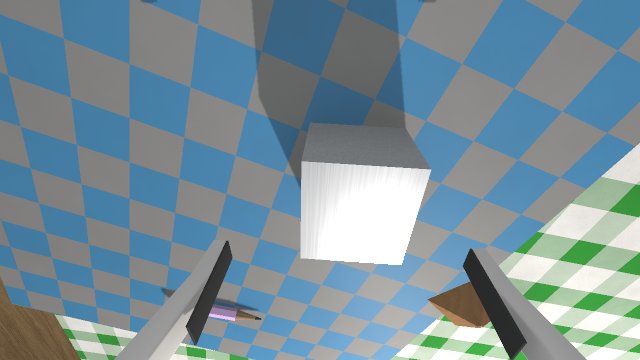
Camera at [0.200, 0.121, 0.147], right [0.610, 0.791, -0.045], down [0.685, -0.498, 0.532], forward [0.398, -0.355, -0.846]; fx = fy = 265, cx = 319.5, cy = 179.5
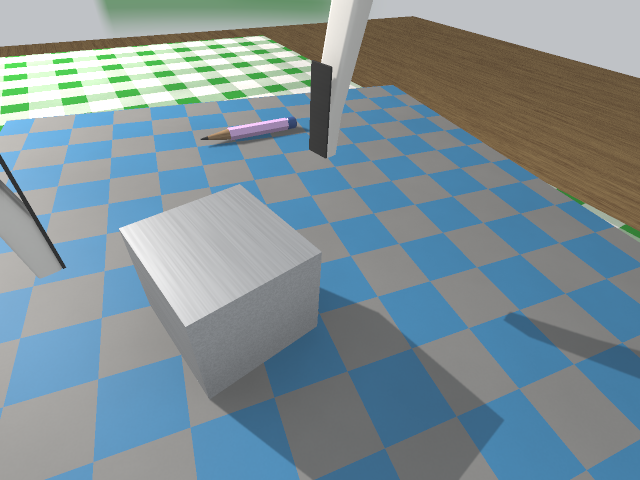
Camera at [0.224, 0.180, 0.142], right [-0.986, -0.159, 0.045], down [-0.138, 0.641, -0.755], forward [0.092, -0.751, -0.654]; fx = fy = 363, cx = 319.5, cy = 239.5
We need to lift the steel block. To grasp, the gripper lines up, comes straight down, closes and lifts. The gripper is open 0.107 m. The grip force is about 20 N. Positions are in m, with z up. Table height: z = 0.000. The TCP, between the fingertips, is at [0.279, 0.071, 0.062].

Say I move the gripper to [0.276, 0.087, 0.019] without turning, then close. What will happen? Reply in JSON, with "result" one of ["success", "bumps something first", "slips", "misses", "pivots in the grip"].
{"result": "success"}

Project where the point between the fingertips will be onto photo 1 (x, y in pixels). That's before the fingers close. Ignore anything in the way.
[364, 181]

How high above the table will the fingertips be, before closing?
0.019 m

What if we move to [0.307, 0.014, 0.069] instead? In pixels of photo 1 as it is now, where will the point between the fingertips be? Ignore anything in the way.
[291, 332]

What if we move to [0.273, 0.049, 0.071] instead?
[300, 280]

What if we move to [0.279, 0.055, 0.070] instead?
[318, 280]

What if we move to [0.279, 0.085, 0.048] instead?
[370, 218]

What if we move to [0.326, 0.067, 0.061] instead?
[391, 304]

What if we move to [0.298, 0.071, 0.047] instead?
[366, 252]

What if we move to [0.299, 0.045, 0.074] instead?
[327, 317]

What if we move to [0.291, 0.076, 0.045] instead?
[366, 237]
